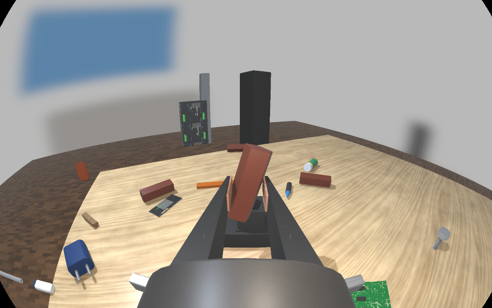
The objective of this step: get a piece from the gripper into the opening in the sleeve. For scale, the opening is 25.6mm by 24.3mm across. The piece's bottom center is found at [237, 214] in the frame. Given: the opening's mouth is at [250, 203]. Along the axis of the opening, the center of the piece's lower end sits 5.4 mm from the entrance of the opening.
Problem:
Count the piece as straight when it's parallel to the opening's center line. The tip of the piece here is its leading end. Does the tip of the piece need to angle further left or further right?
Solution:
Further right
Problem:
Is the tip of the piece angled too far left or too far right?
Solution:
Too far left
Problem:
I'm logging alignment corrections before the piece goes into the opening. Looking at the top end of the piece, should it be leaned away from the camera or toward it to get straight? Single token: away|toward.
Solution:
toward
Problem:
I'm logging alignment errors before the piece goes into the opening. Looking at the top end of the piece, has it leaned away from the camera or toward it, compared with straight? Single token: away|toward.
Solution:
away
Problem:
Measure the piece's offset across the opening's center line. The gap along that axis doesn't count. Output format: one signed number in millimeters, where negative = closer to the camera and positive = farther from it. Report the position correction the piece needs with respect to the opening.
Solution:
26
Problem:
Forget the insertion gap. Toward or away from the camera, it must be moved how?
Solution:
Away from the camera
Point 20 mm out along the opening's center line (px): [250, 188]
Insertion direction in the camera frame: [-0.01, 0.94, 0.34]
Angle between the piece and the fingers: 98°
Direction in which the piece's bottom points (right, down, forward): [-0.30, 0.93, 0.19]
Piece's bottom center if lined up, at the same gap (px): [250, 199]
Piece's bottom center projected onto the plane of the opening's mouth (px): [237, 219]
